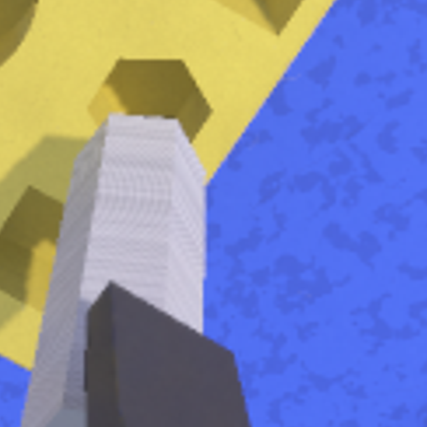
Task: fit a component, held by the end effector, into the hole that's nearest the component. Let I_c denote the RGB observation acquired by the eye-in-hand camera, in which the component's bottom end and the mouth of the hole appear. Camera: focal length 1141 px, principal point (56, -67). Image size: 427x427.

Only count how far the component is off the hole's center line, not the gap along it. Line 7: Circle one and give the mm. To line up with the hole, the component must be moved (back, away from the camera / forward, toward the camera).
Forward, toward the camera, 3.6 mm

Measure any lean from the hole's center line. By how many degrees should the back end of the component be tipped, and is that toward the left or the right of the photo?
5°, toward the right.

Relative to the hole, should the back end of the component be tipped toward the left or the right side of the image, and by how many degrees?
Toward the right side, 5 degrees

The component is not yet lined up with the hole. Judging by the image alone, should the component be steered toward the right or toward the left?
Toward the right

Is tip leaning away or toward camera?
toward
